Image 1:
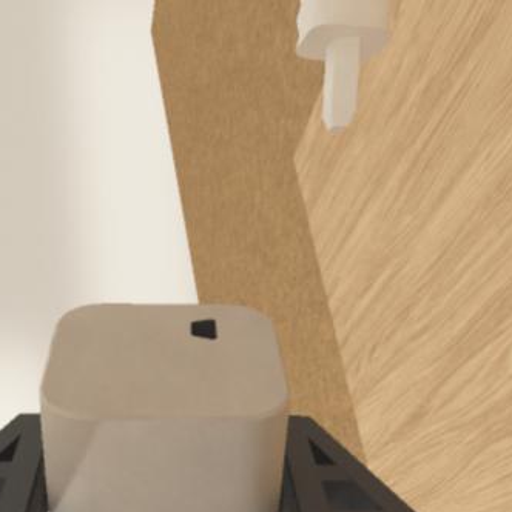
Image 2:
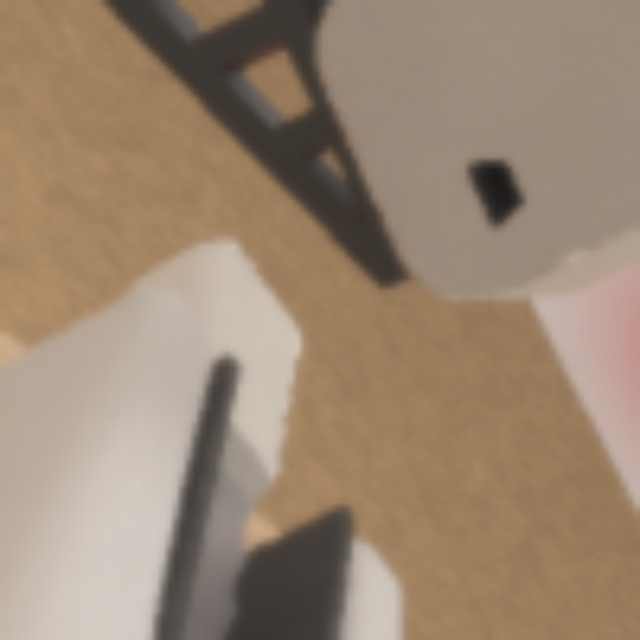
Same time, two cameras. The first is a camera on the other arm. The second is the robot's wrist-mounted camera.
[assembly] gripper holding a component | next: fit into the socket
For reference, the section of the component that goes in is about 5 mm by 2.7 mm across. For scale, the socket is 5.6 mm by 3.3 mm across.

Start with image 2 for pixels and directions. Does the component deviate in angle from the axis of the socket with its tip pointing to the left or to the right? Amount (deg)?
left, 10 degrees
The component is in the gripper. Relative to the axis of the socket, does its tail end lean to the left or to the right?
right
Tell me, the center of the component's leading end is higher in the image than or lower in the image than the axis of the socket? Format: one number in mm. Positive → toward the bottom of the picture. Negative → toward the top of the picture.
5.2
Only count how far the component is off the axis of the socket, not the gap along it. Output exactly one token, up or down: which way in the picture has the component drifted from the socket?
down
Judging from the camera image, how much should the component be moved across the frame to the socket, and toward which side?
12.8 mm toward the right
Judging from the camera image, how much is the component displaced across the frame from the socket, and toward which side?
12.8 mm toward the left
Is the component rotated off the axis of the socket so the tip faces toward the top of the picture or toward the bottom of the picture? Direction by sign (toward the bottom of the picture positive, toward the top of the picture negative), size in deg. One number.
-28
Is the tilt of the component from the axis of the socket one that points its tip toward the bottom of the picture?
no
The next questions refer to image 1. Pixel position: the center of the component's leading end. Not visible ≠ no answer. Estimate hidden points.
(337, 129)
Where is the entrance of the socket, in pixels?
(203, 328)
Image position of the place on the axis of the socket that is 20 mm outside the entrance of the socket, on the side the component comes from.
(209, 173)
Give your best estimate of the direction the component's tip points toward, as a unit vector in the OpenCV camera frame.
[-0.05, 1.00, 0.02]
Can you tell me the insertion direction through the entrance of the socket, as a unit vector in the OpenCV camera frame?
[-0.02, 0.85, 0.52]
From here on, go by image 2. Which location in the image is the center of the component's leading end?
(230, 255)
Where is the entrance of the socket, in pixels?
(497, 189)
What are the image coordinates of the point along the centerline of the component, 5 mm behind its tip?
(220, 291)
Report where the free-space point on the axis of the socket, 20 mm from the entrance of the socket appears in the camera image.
(434, 179)
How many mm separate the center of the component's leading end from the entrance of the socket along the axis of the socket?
25.3 mm
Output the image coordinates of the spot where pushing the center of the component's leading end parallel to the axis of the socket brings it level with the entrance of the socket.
(336, 257)
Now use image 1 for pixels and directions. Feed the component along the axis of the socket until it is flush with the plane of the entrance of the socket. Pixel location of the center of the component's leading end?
(313, 332)
